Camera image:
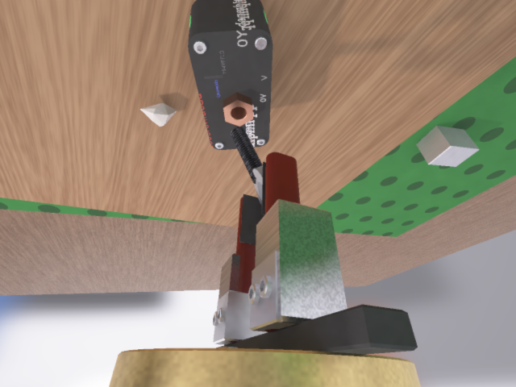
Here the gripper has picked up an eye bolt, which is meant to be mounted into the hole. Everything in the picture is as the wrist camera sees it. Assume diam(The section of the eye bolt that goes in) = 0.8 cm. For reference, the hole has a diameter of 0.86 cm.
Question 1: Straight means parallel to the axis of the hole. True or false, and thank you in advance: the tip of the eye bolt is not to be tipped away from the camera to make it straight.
False
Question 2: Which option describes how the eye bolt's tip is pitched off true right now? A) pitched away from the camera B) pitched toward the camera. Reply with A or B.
B
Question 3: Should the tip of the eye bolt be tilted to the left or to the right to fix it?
The tip should be tilted to the right.
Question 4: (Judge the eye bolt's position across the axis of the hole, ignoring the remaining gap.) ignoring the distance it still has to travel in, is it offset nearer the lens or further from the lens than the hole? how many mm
further from the lens, 2.3 mm
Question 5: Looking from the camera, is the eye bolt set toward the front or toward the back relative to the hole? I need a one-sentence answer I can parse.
It is set toward the back.
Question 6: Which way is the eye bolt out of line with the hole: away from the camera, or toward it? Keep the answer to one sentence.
It is out of line away from the camera.
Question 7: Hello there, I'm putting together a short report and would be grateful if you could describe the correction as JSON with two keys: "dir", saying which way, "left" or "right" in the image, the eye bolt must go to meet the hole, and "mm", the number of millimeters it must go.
{"dir": "right", "mm": 1.6}
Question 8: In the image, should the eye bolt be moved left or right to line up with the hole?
Right
